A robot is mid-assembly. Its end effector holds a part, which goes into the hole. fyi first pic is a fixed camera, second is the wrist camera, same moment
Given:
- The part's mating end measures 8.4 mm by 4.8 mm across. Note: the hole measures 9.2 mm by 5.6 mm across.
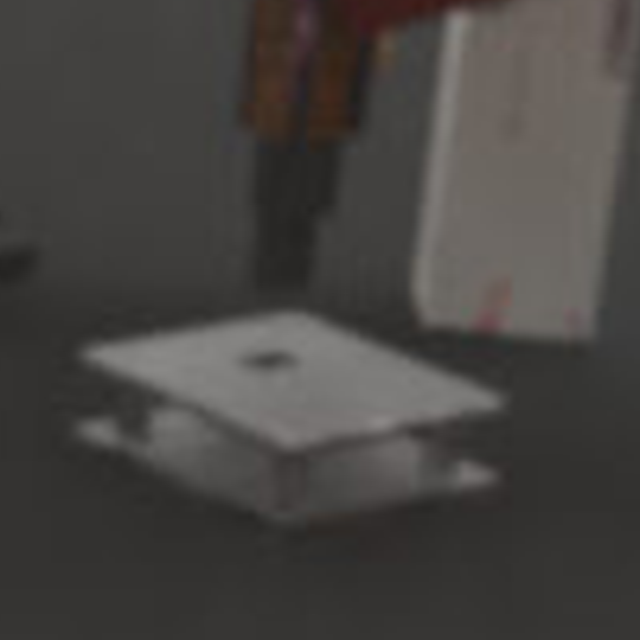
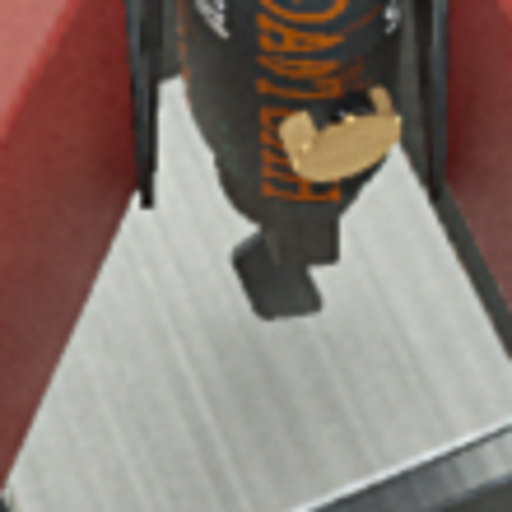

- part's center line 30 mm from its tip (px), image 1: (309,64)
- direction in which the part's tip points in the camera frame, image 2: [-0.01, 0.59, 0.81]

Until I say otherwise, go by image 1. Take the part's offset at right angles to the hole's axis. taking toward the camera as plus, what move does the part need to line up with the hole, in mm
+2.0 mm

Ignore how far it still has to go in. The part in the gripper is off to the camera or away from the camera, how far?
Away from the camera, 2.0 mm.
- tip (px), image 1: (282,284)

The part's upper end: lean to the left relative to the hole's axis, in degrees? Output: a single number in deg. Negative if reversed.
0
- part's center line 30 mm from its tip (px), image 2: (288,26)
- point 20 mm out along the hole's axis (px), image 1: (287,216)
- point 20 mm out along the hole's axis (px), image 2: (269,155)
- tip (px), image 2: (292,229)
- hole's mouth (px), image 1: (269,361)
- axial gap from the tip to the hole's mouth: 10.2 mm
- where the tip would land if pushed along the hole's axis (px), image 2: (294,287)
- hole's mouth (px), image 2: (273,274)
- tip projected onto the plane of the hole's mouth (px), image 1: (273,357)
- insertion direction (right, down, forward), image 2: [-0.01, 0.59, 0.81]

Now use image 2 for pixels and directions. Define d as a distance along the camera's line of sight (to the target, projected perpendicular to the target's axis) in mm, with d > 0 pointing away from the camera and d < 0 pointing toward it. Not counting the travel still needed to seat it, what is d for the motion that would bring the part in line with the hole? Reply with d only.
1.2

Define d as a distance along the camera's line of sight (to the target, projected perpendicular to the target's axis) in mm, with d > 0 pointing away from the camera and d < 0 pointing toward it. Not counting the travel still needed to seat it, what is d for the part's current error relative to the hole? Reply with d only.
-1.2

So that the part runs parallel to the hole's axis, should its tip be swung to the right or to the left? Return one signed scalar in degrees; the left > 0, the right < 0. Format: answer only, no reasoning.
0
